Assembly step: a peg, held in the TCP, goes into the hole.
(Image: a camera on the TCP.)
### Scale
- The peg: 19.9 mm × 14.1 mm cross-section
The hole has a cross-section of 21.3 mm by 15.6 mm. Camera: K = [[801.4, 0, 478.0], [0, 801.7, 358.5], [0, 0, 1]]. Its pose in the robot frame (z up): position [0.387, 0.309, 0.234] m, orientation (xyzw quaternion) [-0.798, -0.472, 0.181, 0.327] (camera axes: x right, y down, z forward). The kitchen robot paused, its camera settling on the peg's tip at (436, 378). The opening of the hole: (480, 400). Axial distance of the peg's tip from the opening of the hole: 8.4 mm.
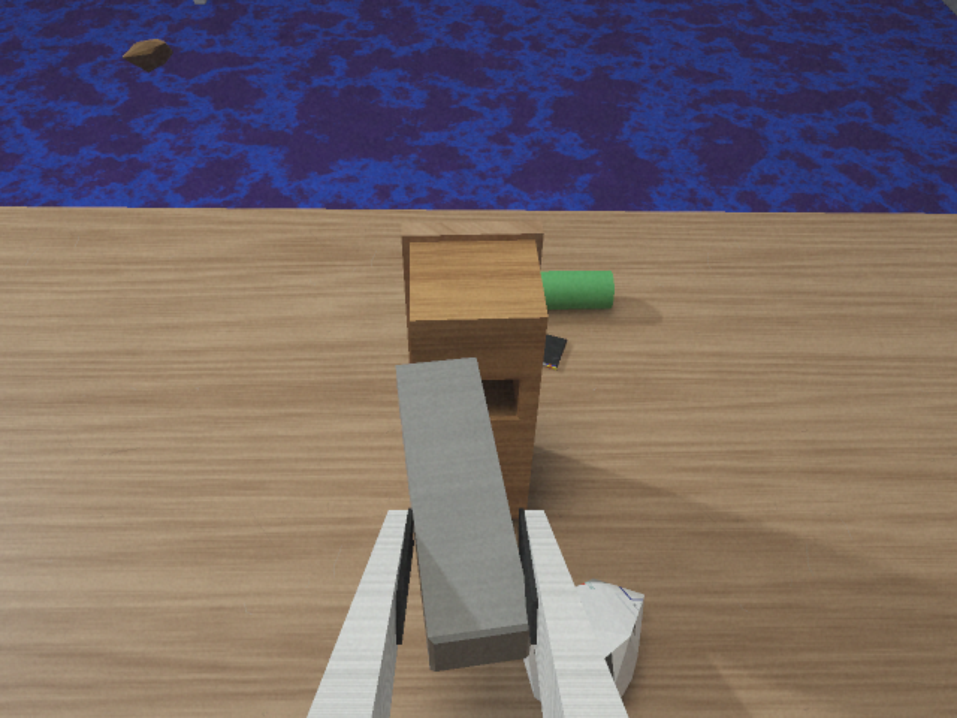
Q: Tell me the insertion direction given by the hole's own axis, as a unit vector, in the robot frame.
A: [-0.90, 0.44, 0.00]

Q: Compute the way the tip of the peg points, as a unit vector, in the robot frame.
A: [-0.94, 0.35, -0.01]

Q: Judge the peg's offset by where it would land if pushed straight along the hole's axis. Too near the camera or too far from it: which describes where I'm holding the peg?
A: Too near the camera.

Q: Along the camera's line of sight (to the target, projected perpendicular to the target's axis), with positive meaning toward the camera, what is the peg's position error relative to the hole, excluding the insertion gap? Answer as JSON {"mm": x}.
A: {"mm": 19.5}

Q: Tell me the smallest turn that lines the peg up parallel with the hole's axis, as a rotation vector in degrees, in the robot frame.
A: [0, 0, -6]

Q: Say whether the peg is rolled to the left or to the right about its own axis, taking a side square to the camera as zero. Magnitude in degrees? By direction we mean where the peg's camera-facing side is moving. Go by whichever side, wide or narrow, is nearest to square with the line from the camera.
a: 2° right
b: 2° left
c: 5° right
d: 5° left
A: c

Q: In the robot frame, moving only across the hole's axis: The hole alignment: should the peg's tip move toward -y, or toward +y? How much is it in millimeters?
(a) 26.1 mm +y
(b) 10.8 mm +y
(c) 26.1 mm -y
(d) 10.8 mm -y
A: b

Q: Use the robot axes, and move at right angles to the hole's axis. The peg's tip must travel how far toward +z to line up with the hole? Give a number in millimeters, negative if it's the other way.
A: -19.1

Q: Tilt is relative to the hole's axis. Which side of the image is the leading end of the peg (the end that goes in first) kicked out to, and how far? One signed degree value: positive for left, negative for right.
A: 6°

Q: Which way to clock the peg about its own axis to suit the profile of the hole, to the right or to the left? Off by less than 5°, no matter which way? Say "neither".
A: neither

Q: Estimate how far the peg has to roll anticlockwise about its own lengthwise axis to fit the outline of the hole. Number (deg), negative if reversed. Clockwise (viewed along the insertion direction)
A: 0

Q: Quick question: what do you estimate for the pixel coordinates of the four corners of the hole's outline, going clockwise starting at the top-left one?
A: (441, 383), (520, 380), (517, 417), (442, 420)

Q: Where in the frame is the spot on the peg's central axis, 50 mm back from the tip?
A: (464, 551)

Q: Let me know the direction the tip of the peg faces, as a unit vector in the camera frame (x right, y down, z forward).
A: [-0.16, -0.71, 0.69]

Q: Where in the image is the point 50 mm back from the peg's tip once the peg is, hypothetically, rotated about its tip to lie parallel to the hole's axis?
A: (440, 554)

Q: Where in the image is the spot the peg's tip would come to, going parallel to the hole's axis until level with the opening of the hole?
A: (435, 354)
